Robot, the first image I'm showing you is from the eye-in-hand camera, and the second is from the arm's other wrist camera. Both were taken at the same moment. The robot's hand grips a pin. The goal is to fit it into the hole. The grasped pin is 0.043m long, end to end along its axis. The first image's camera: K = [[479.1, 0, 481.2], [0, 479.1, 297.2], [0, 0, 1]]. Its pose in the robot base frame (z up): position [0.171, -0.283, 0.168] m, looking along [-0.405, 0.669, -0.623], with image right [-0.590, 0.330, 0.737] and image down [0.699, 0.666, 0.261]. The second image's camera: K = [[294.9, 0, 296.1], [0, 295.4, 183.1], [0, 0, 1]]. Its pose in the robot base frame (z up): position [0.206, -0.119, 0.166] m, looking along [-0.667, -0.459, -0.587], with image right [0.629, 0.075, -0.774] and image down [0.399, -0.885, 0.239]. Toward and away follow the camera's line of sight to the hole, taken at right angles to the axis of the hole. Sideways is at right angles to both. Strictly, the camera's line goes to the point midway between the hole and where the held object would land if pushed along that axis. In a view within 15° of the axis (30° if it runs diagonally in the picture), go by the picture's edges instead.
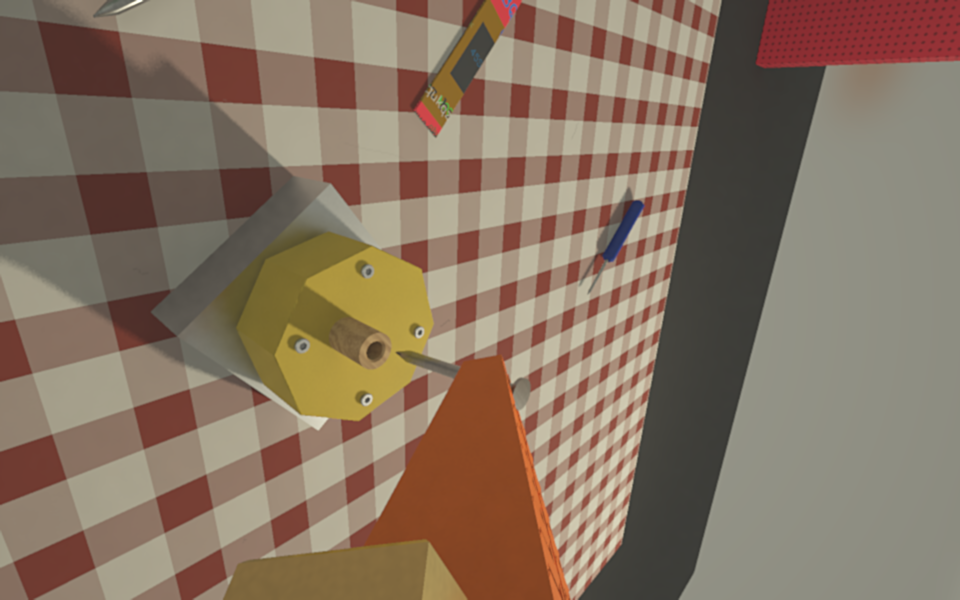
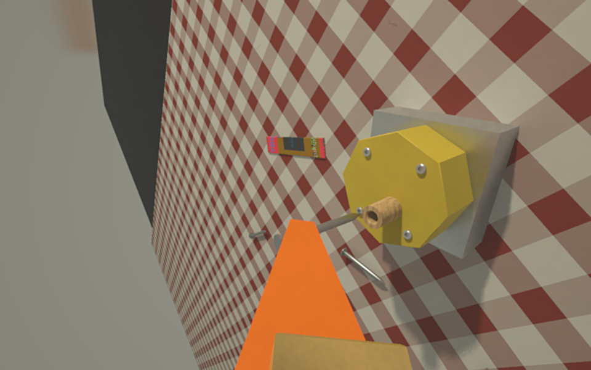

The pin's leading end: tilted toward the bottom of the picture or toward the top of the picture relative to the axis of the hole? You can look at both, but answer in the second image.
Down
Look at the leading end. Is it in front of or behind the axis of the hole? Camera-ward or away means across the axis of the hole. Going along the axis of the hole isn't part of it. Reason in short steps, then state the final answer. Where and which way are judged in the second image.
The second image: leading end at (360, 213), hole at (371, 217)
The first image: leading end at (396, 352), hole at (375, 351)
Let g be the gap along the axis, d the offset away from the second image's camera, and s the offset downward in the second image
s ≈ -3.7 mm
In the second image it looks 3.5 mm out along the axis: 0.68 g + 0.73 d + 0.01 s = 3.5
In the first image it looks 5.1 mm out along the axis: 0.68 g - 0.39 d - 0.62 s = 5.1
Solving: g = 4.5 mm, d = 0.7 mm
Final answer: Behind
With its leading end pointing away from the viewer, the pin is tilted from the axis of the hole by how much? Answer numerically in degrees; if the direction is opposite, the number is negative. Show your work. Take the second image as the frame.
If it were straight, the pin would be seen about 45° from end-on
It's seen about 50° from end-on
Its rear end leans 50 - 45 = 5° away from the viewer, so its leading end points toward the viewer
Final answer: -5
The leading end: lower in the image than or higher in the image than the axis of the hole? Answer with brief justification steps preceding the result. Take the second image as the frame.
Leading end at (360, 213), hole at (371, 217)
Gap along the axis ≈ 4.5 mm
Pushed straight in, it lands at (367, 210)
Its miss has a component of 8.3 px toward the top of the picture
Scale that way ≈ 2.24 px/mm
Offset = 8.3 / 2.24 = 3.7 mm
Final answer: Higher
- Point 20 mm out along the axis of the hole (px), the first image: (422, 376)
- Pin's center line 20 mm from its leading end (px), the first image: (448, 369)
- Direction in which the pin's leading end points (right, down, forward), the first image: [-0.79, -0.16, 0.60]
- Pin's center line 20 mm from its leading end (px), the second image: (325, 226)
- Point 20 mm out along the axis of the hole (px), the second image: (341, 232)
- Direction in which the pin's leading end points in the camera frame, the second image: [0.84, -0.22, 0.49]
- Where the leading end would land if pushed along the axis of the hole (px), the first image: (386, 347)
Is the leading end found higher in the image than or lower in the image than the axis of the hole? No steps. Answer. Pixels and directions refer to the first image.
Higher
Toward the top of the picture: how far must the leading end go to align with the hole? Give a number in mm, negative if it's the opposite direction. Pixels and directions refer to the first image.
-2.5
